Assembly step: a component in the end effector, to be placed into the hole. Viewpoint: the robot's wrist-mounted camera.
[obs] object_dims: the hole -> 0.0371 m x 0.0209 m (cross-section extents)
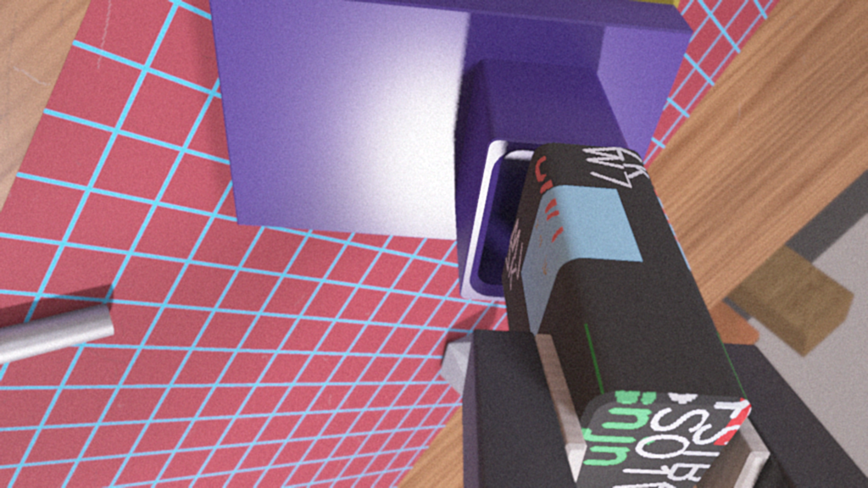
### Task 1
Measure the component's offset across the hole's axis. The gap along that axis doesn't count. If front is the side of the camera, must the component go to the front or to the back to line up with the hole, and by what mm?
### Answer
To the back, 8 mm.
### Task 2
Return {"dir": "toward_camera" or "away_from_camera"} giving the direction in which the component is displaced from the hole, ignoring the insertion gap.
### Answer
{"dir": "toward_camera"}
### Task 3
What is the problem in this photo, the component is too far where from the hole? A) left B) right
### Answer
B
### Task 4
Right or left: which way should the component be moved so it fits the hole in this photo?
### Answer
left
